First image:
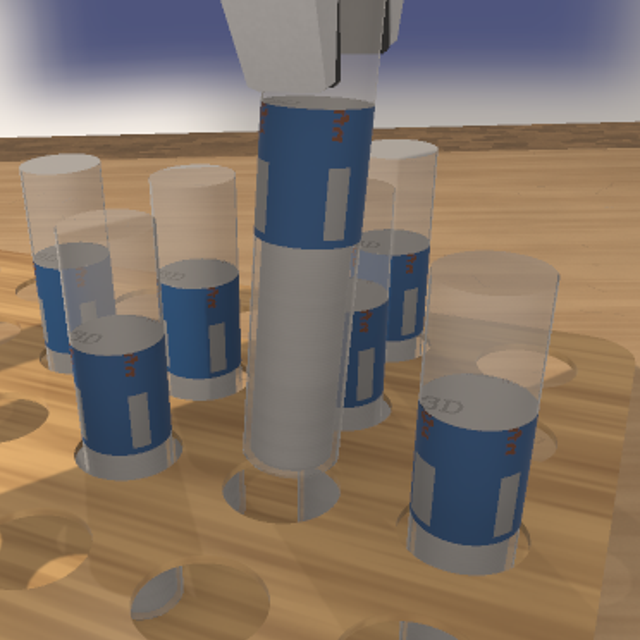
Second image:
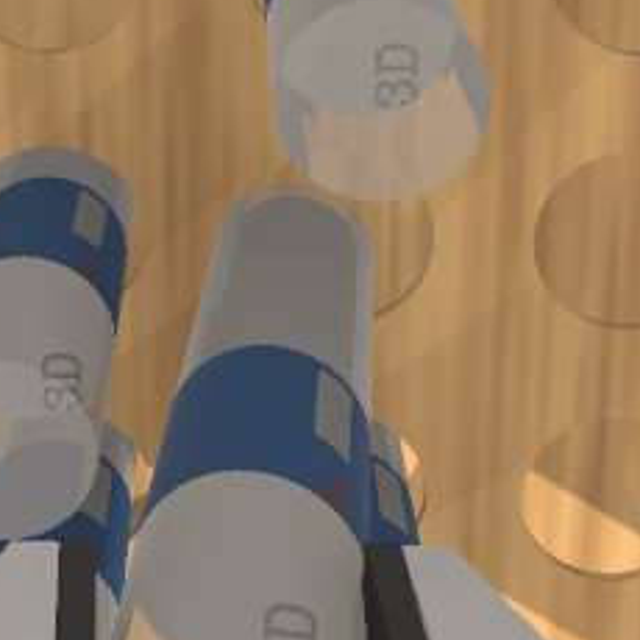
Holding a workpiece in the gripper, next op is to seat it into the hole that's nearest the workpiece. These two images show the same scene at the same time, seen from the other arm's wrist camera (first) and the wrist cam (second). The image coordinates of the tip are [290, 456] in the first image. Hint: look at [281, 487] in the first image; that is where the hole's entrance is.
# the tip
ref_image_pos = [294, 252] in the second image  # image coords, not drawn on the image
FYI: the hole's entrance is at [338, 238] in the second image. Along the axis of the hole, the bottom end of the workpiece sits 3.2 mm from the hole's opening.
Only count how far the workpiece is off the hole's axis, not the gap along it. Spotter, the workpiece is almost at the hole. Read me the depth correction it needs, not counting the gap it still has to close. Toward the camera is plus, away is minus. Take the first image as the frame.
+4.5 mm
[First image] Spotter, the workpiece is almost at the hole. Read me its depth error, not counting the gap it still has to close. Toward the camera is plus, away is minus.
-4.5 mm
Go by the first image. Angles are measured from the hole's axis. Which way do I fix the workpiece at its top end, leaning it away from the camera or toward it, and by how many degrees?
Toward the camera, 4°
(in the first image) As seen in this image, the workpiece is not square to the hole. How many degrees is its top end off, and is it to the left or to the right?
4 degrees, to the right
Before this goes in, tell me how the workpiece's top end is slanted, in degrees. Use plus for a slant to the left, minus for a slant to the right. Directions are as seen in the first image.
-4°
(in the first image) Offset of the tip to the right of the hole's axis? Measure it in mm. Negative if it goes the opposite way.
1.5
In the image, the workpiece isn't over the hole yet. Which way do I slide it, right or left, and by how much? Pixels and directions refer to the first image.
Left, 1.5 mm
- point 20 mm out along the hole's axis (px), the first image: [280, 384]
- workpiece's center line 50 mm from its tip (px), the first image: [312, 164]
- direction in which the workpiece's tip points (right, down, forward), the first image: [-0.03, 0.91, 0.42]
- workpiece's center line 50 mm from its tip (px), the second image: [258, 510]
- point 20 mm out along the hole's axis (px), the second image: [352, 325]
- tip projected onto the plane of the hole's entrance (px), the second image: [293, 240]
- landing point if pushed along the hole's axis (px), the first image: [290, 472]
